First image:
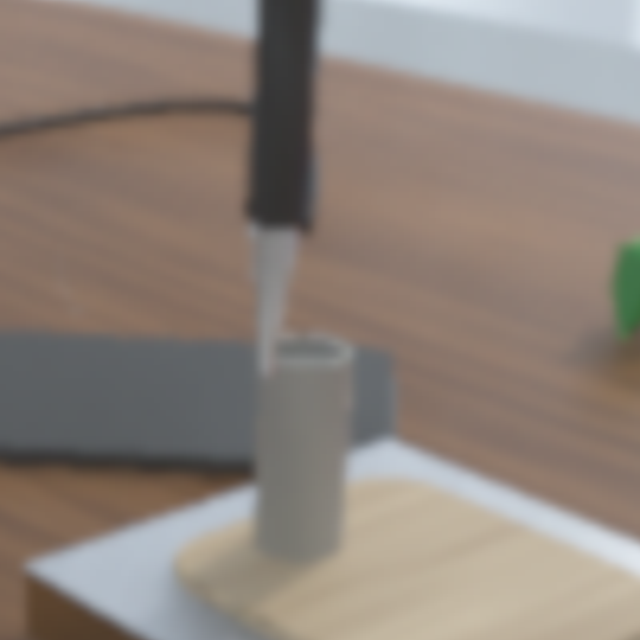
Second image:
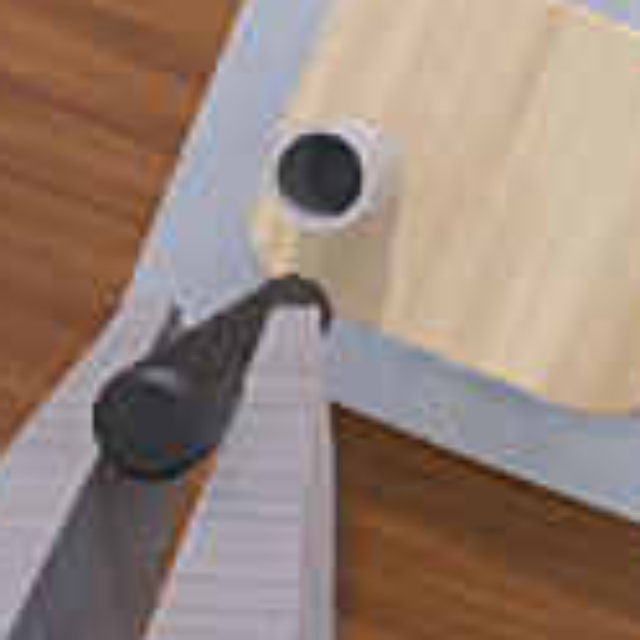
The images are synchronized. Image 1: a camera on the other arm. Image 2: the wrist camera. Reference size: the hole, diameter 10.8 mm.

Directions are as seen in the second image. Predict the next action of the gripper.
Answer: Shift the gripped part 13.9 mm toward the top of the picture. Then slide it straight in.
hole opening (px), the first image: [306, 350]
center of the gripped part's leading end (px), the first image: [265, 371]
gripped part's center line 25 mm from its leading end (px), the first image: [277, 197]
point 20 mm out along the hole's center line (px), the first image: [312, 216]
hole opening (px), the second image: [319, 176]
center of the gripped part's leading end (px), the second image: [319, 291]
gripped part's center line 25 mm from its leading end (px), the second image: [288, 316]
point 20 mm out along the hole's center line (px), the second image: [290, 183]
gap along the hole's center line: 1.2 mm
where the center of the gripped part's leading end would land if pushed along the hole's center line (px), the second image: [321, 290]
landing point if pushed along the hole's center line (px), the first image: [265, 379]

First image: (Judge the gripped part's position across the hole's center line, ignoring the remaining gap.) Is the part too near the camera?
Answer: Yes

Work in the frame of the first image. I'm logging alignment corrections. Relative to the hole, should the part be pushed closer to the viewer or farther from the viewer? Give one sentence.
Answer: It should be pushed farther from the viewer.
